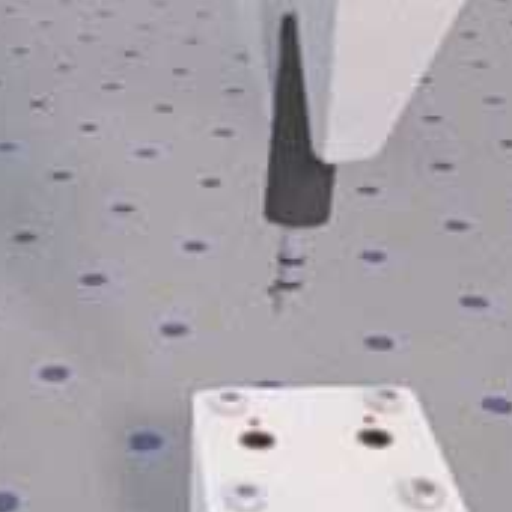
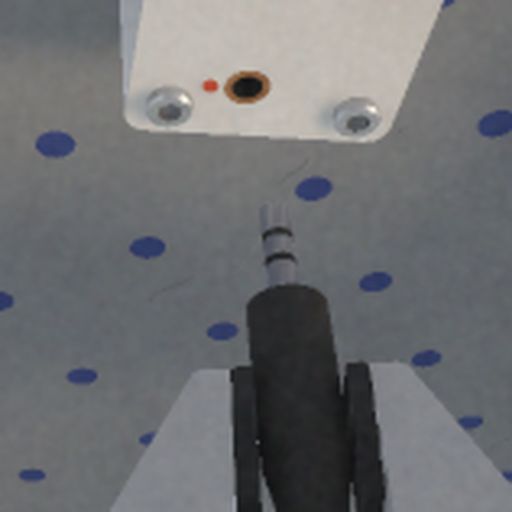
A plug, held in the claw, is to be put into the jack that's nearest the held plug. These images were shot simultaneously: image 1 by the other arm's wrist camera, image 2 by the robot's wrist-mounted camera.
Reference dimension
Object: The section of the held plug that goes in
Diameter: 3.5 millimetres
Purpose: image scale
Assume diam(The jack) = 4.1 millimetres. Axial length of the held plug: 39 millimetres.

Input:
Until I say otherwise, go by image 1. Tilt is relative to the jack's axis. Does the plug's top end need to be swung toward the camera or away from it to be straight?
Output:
The top end needs to be swung toward the camera.

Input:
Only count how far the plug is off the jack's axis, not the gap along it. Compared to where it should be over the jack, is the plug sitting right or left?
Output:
right

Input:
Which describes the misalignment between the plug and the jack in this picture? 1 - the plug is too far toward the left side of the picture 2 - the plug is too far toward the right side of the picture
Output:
2

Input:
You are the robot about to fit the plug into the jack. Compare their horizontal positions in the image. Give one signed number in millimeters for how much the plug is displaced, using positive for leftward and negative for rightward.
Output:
-2.4 mm
